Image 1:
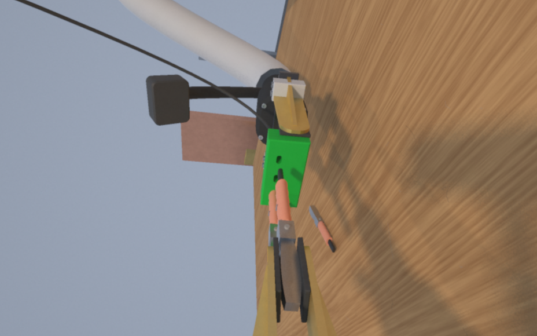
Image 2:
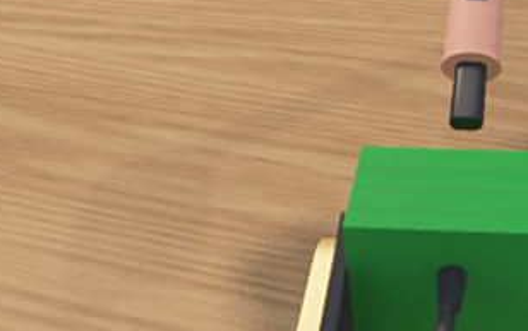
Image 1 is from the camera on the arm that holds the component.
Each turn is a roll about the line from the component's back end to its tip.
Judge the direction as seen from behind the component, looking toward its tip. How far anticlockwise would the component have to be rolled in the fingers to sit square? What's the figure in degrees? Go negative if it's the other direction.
6
